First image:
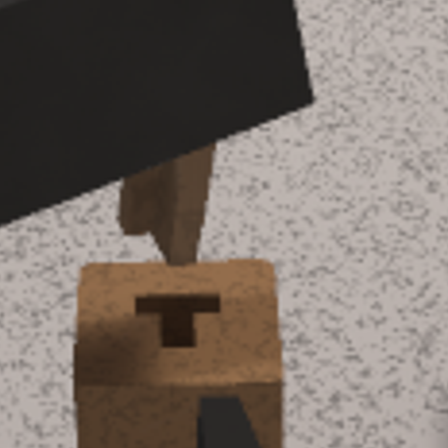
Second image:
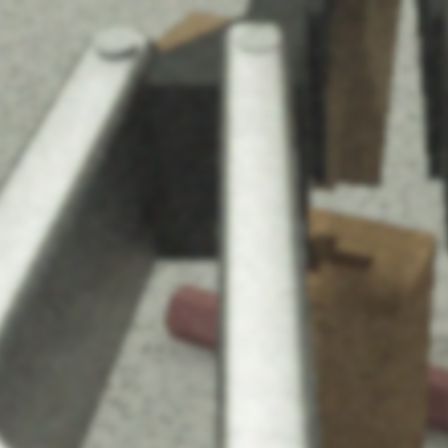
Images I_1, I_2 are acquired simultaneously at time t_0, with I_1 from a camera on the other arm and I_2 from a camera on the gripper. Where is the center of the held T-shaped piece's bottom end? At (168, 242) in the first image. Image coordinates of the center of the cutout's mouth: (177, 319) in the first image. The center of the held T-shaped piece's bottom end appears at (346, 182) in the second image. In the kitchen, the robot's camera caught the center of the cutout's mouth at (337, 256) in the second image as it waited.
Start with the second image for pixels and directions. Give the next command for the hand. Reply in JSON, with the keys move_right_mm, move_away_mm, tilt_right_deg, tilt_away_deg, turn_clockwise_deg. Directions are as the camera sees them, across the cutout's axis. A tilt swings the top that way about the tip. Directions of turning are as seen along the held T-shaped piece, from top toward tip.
{"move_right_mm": -0.8, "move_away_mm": 0.9, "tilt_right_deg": -3, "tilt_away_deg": -8, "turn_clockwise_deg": 18}
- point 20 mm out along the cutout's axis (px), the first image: (172, 179)
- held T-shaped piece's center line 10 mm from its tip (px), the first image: (178, 171)
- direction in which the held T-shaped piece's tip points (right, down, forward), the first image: [-0.09, 0.82, 0.56]
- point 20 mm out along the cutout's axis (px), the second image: (344, 126)
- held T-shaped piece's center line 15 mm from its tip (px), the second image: (358, 78)
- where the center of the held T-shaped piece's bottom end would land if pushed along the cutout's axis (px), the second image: (342, 260)
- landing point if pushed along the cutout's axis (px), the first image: (171, 325)
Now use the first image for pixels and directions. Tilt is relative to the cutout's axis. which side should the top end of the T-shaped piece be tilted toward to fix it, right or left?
left
